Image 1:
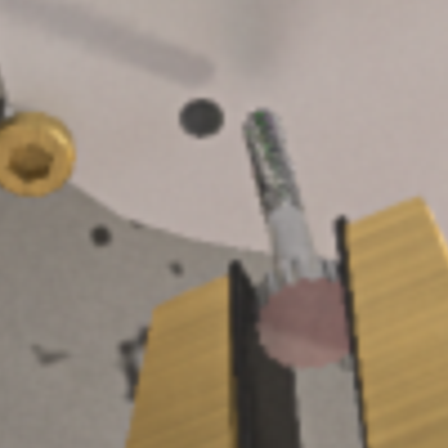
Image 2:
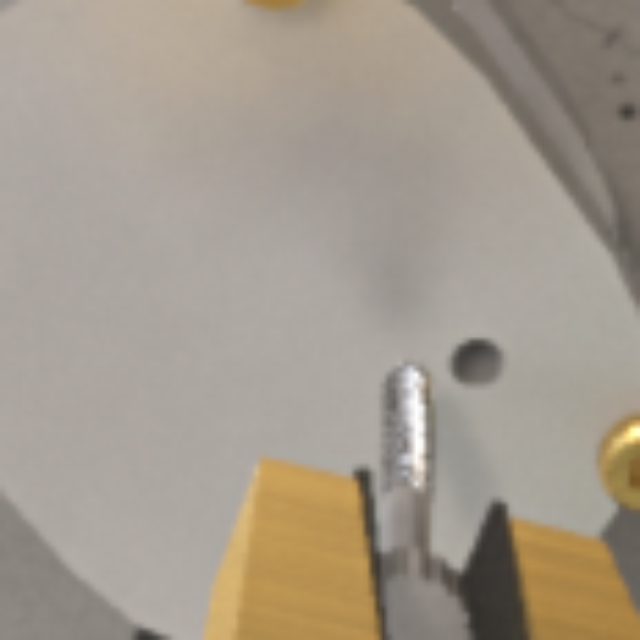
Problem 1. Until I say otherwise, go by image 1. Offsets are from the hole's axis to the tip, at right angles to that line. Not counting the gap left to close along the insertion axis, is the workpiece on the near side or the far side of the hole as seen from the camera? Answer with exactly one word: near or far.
near

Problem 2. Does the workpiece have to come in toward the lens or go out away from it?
out

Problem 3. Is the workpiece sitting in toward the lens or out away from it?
in

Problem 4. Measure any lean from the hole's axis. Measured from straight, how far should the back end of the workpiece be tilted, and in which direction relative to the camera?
1.6°, away from the camera

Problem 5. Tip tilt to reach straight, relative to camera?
1.6° toward the camera.

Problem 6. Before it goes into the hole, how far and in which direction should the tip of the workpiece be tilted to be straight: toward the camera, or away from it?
1.6° toward the camera

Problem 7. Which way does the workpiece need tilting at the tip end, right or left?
Right

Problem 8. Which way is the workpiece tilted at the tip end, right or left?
Left

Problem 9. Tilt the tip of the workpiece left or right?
Right

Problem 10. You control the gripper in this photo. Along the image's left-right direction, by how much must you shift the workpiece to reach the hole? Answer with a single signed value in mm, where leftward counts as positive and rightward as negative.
+5 mm

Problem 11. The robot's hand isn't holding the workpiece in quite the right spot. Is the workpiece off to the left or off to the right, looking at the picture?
It's off to the right.

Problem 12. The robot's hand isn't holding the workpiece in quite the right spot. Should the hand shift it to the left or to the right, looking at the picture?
It should shift it to the left.
